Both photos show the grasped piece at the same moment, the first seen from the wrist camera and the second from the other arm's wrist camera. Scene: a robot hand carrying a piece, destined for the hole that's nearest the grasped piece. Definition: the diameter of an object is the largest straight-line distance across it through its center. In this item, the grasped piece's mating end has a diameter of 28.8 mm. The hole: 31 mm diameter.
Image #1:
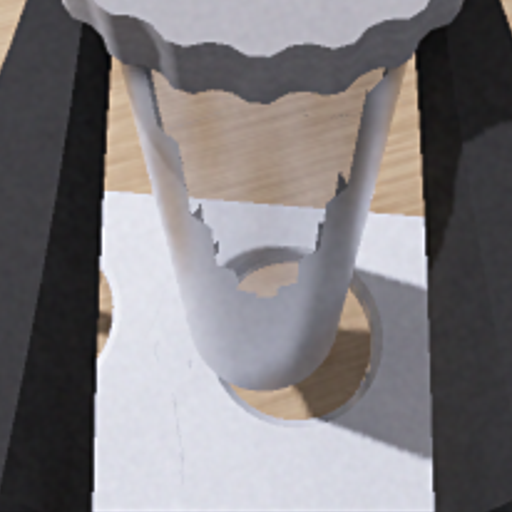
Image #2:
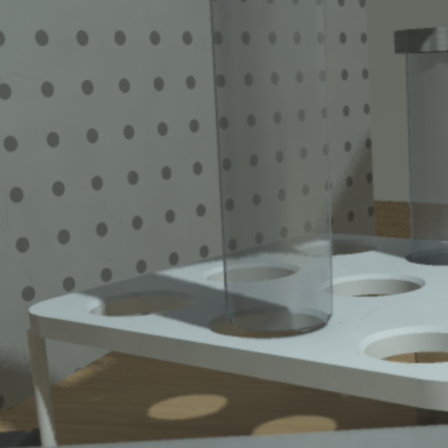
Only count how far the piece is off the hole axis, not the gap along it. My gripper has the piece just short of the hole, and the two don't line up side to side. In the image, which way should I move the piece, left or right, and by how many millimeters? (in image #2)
Left, 3.0 mm
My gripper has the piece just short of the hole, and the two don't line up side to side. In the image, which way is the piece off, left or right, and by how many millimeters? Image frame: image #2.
Right, 3.0 mm
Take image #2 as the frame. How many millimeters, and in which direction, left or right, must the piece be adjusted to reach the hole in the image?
3.0 mm, left
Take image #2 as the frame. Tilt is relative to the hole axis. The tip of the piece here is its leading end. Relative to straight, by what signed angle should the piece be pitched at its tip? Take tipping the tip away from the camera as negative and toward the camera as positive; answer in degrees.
+3°
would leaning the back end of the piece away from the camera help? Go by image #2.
yes
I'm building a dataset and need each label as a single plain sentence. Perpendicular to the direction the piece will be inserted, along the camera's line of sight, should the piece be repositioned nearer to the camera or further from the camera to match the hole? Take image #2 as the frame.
It should be repositioned further from the camera.
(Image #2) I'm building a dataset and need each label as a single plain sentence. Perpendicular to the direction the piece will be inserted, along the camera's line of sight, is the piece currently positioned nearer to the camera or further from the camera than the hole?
It is positioned nearer to the camera.
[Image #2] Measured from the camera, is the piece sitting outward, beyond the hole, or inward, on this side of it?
Inward
